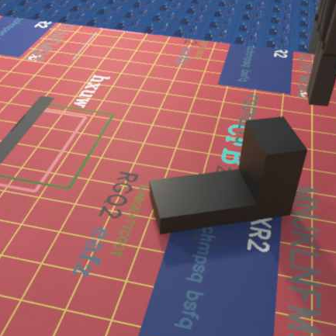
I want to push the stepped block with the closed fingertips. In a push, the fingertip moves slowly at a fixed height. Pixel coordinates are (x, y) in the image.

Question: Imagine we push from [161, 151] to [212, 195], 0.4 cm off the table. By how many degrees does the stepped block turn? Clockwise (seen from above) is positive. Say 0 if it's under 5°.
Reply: -27
